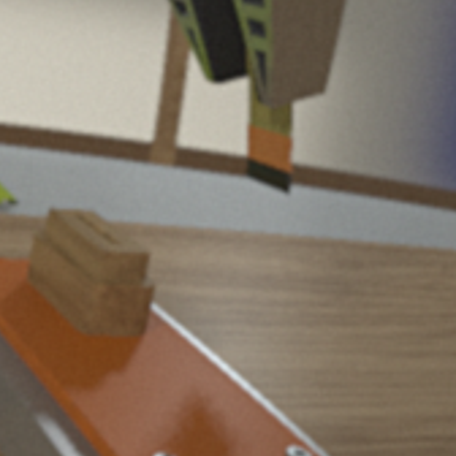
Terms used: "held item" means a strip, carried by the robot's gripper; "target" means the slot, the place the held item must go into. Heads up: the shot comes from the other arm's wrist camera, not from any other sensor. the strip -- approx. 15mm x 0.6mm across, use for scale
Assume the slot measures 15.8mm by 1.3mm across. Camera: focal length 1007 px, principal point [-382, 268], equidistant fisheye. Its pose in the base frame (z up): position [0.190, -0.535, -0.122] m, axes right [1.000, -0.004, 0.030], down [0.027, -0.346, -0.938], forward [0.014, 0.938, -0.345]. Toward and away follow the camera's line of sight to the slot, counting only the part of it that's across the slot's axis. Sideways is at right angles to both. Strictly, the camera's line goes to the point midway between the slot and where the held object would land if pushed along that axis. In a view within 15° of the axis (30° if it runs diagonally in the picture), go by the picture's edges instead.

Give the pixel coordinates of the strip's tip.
[267, 185]
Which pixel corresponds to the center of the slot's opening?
[97, 229]
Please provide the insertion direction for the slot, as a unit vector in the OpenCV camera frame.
[-0.03, 0.94, 0.35]
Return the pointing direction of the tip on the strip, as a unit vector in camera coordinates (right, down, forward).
[0.11, 0.96, 0.27]
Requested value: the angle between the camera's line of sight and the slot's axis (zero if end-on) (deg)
75
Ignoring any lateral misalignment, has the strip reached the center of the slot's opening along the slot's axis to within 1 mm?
no
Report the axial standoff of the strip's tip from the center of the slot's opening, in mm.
10.8
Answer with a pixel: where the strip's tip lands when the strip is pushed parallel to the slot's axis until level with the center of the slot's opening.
[256, 242]
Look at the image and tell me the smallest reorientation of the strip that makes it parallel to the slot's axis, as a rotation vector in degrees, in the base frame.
[5, 8, 0]
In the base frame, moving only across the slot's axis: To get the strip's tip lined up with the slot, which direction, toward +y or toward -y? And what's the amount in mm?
3.5 mm +y
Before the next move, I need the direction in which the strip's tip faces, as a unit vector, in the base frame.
[0.14, -0.08, -0.99]
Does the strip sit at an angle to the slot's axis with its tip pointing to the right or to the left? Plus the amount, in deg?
9° right
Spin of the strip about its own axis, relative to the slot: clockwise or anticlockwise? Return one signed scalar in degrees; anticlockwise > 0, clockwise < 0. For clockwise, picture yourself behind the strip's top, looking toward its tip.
-3
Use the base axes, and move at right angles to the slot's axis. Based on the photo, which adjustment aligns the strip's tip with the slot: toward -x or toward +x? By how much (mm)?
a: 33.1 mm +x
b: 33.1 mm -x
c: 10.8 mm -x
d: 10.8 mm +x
b
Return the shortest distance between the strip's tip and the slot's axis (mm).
33.3
